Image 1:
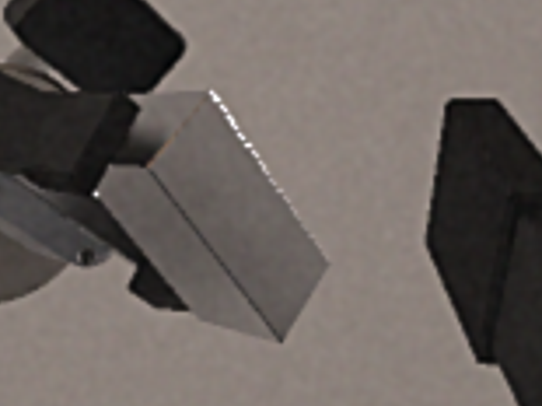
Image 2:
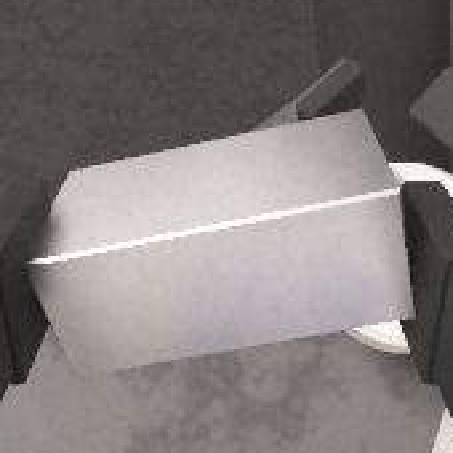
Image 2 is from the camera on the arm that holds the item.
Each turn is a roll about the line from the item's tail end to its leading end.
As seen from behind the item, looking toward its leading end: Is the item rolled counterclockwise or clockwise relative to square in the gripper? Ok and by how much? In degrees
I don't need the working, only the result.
13° counterclockwise
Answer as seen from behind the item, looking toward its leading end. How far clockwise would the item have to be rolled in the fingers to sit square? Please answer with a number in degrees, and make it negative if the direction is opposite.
13
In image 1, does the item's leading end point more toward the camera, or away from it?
toward
